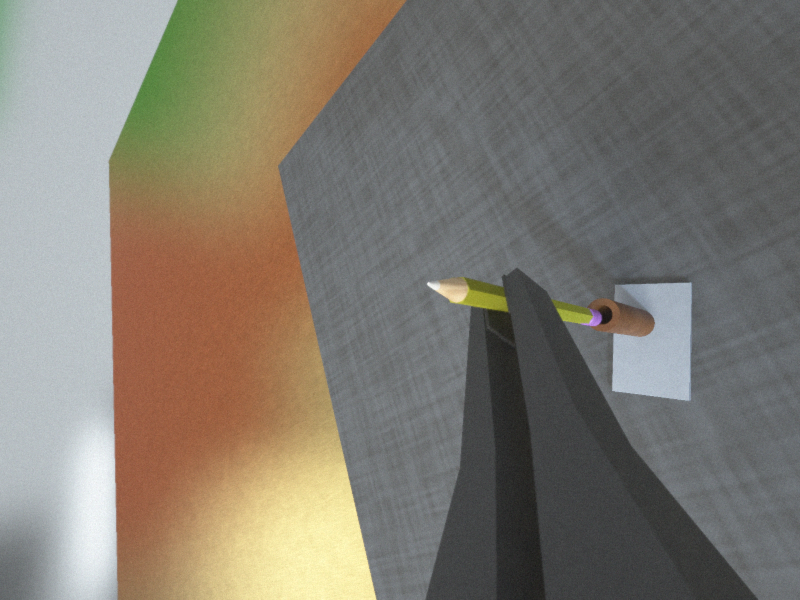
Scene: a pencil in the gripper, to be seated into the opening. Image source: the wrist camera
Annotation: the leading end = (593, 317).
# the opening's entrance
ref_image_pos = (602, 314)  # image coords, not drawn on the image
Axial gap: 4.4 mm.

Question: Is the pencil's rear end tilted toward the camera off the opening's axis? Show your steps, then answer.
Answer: If it were straight, the pencil would be seen about 20° from end-on
It's seen about 17° from end-on
Its rear end leans 20 - 17 = 3° toward the camera, so its leading end points away from the camera
Answer: yes
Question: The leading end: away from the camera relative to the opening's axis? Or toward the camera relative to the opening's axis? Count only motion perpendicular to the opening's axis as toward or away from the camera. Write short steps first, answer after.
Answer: Leading end at (593, 317), opening at (602, 314)
Gap along the axis ≈ 4.4 mm
Pushed straight in, it lands at (596, 318)
Its miss has a component of 4.3 px away from the camera
Scale that way ≈ 2.11 px/mm
Offset = 4.3 / 2.11 = 2.0 mm
Answer: away
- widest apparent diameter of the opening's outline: 21 px
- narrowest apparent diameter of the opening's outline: 20 px
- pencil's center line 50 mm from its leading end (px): (554, 309)
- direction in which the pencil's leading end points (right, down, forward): [0.65, 0.10, 0.75]
